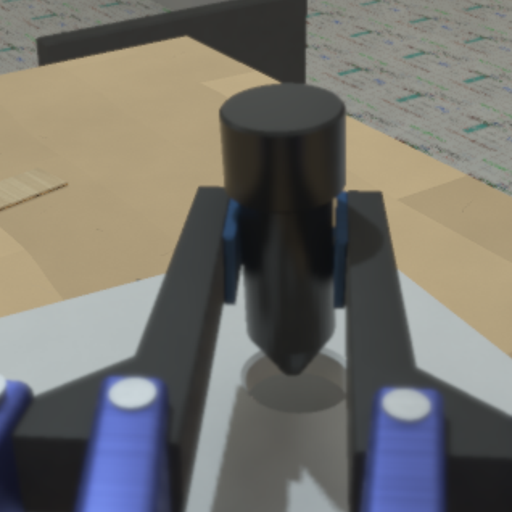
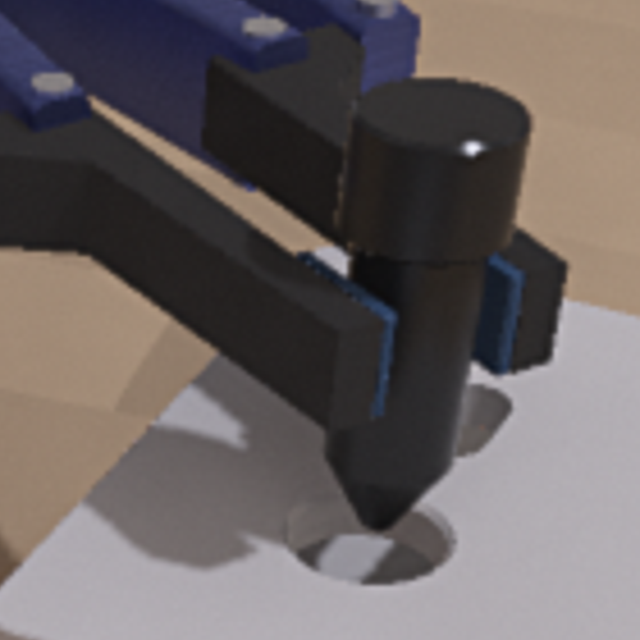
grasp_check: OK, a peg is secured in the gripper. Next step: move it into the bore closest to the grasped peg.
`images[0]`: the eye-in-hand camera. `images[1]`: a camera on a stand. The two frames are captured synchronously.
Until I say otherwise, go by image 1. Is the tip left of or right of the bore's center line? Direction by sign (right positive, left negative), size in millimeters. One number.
-0.9
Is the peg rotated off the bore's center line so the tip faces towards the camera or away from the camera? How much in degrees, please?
1.7 deg away
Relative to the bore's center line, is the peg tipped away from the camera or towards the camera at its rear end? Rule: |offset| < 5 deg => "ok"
ok
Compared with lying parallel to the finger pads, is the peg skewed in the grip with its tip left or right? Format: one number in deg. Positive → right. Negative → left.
+2.7
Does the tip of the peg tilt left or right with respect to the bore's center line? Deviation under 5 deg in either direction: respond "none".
none
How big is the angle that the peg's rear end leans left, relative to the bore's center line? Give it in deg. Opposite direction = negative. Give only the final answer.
+2.7
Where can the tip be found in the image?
(292, 369)
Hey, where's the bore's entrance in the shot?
(298, 376)
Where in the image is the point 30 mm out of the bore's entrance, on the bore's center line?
(301, 203)
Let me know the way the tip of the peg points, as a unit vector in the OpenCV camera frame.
[0.05, 0.86, 0.51]
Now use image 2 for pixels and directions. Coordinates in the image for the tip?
(377, 522)
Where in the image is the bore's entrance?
(368, 535)
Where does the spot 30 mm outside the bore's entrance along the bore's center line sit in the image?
(405, 271)
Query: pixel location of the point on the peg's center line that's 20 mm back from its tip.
(405, 345)
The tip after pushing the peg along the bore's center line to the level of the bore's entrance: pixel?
(375, 533)
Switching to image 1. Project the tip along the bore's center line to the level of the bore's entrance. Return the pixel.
(292, 375)
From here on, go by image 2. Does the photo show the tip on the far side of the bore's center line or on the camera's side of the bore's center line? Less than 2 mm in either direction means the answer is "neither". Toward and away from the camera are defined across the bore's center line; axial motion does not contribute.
neither
